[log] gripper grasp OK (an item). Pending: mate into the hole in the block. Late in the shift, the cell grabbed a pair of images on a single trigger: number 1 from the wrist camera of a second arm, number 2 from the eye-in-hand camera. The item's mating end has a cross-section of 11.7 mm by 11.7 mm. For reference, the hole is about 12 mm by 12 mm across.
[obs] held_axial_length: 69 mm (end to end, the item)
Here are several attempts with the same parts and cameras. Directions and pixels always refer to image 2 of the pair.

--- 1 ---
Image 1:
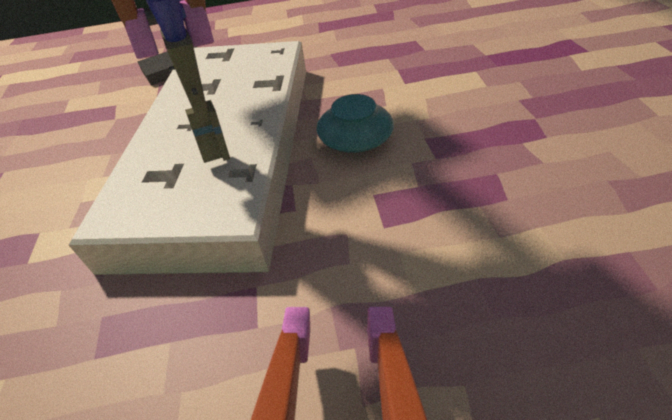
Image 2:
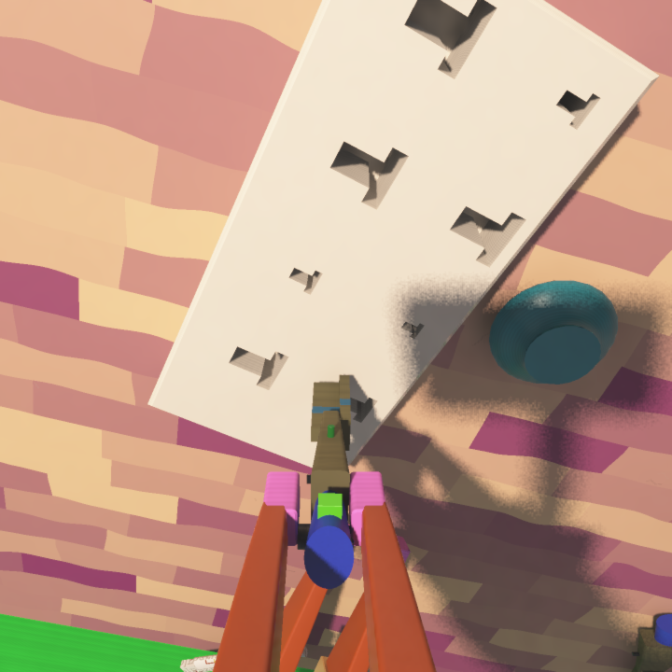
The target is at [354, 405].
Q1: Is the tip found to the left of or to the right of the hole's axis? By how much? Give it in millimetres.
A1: left, 8.3 mm

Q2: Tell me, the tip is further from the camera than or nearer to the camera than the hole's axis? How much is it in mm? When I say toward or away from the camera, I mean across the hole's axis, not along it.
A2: nearer, 11.4 mm

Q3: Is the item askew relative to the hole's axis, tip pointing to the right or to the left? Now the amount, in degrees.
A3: left, 2°
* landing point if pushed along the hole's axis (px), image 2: [331, 379]
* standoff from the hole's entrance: 4.6 mm

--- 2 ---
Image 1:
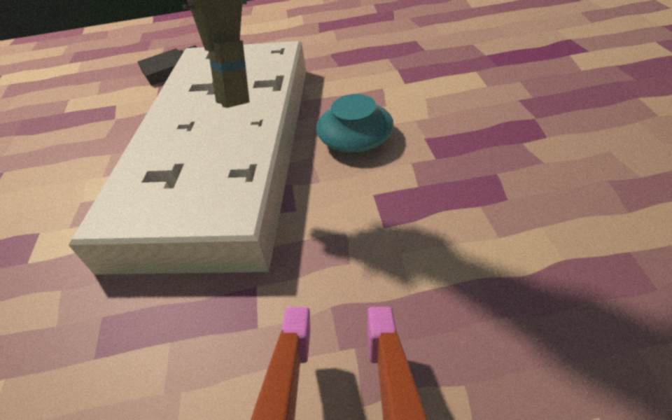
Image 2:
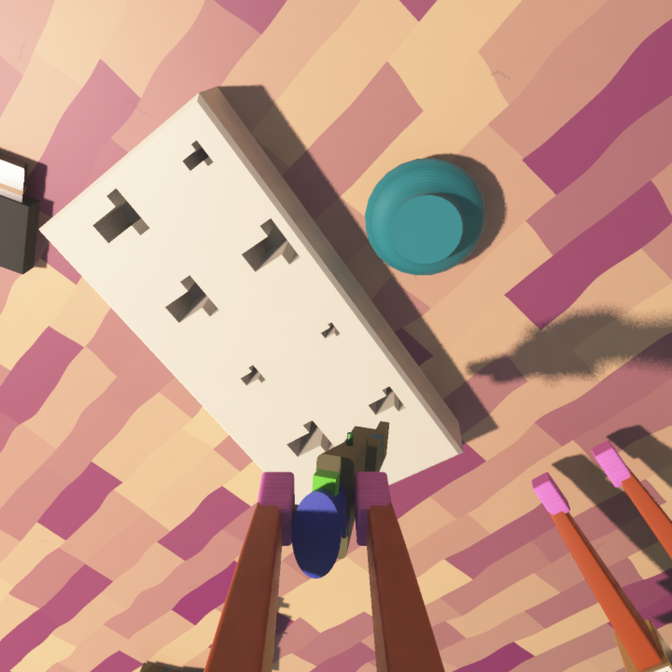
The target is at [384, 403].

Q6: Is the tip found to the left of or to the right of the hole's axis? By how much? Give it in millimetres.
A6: left, 4.5 mm

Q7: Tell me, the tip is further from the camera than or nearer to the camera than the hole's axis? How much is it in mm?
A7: nearer, 7.9 mm

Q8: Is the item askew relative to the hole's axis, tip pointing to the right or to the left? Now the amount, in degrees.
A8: right, 9°
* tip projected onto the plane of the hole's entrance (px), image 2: [373, 386]
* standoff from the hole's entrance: 30.4 mm

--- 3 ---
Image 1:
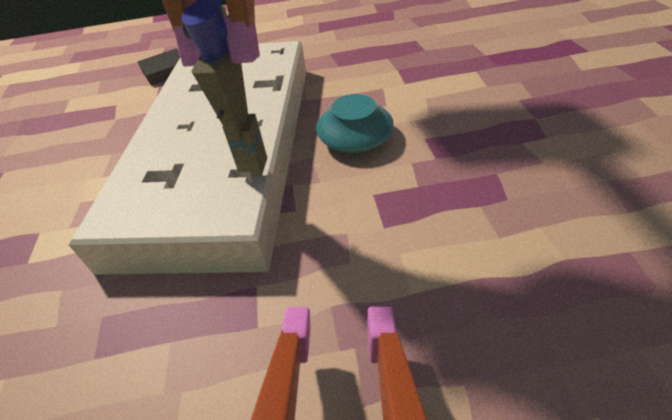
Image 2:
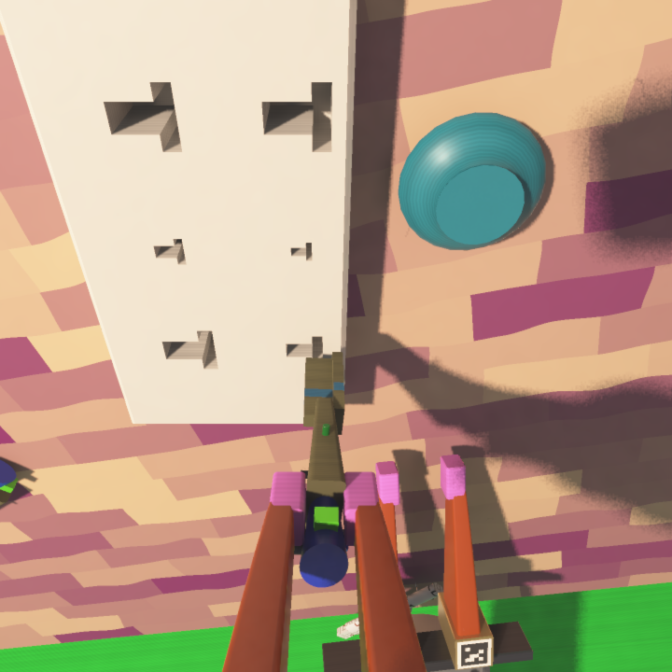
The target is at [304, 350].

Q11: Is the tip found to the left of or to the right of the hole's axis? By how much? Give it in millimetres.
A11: right, 6.3 mm

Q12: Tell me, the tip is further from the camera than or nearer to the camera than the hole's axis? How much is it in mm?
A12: further, 1.6 mm

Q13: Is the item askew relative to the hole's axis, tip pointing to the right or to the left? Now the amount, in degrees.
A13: 0°
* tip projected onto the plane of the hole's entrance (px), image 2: [323, 354]
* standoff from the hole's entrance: 4.5 mm

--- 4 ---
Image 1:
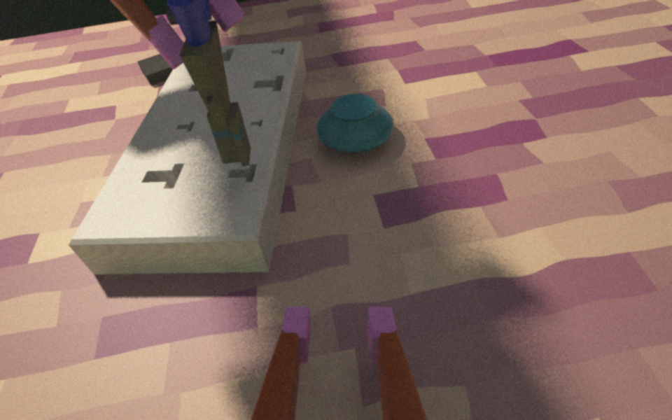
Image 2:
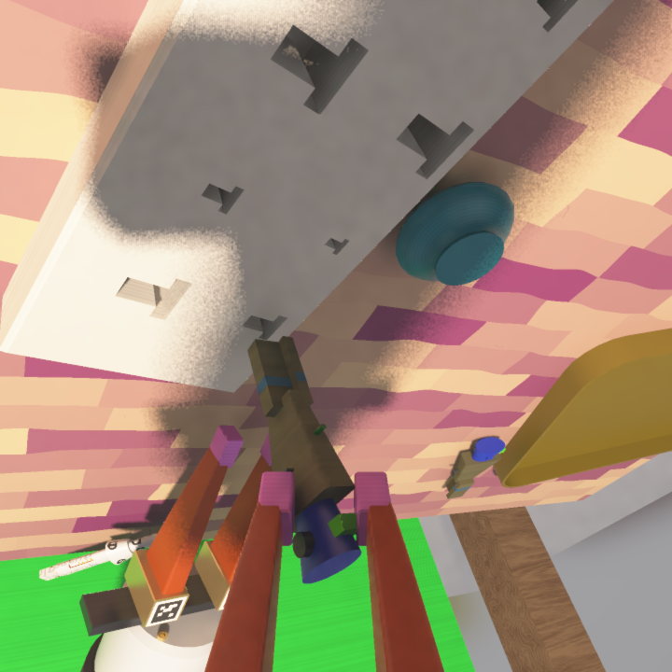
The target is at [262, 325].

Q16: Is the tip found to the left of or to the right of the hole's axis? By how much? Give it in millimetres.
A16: 0.0 mm

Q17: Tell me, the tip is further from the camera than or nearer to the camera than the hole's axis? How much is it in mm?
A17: 0.0 mm

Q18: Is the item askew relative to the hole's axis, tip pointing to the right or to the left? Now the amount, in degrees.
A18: left, 1°
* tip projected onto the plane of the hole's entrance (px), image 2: [262, 325]
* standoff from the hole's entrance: 8.4 mm

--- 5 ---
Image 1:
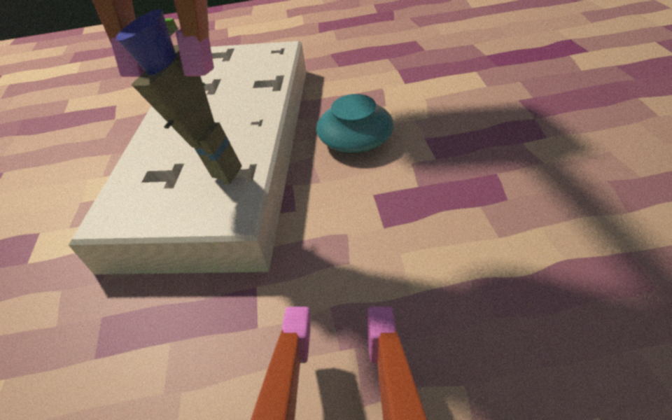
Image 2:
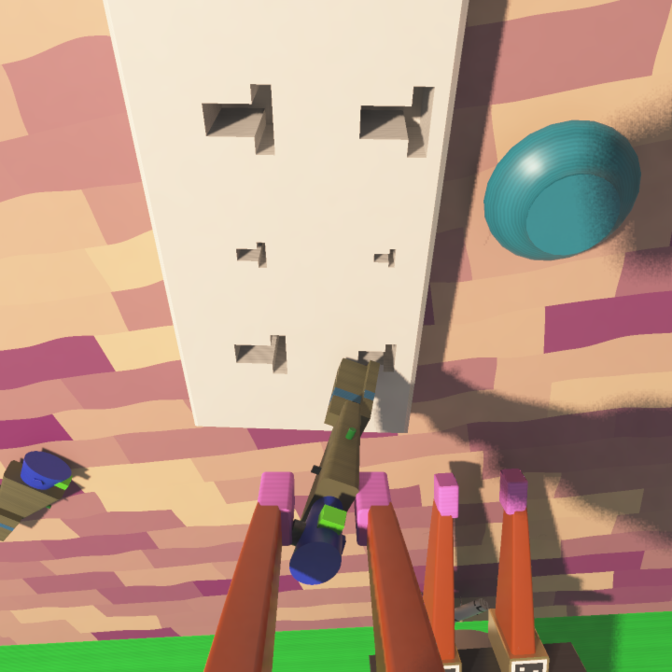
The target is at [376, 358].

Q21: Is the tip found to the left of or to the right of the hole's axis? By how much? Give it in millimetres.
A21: left, 6.3 mm

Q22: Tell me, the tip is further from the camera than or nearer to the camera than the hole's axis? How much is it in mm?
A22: further, 2.7 mm

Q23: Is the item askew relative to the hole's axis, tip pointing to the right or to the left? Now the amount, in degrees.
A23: right, 8°
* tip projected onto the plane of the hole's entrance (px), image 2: [357, 364]
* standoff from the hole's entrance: 2.1 mm

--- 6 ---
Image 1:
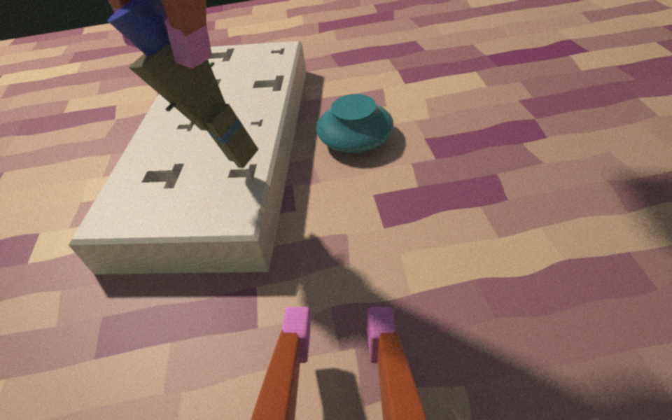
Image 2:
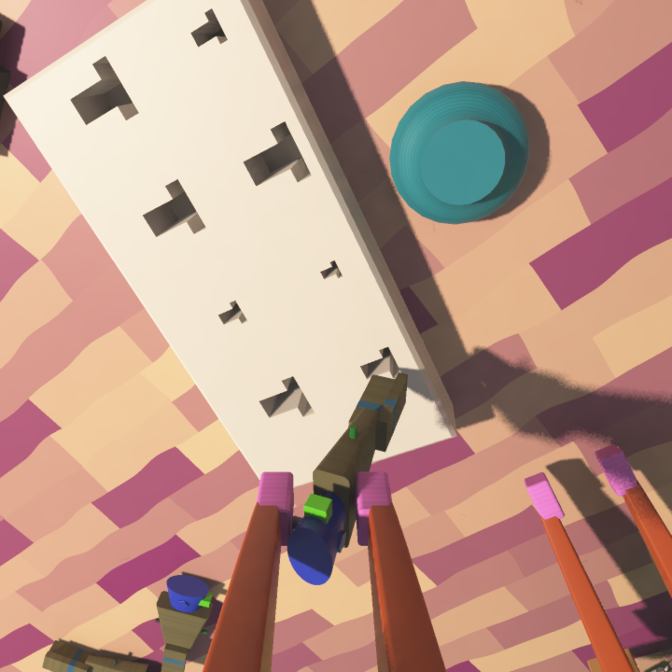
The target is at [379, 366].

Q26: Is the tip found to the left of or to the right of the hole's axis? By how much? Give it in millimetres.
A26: right, 3.8 mm

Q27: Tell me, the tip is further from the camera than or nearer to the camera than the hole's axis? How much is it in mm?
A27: further, 0.4 mm

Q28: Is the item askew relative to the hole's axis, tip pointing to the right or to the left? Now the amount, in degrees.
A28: right, 15°
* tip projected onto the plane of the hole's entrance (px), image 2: [390, 368]
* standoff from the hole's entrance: 10.3 mm
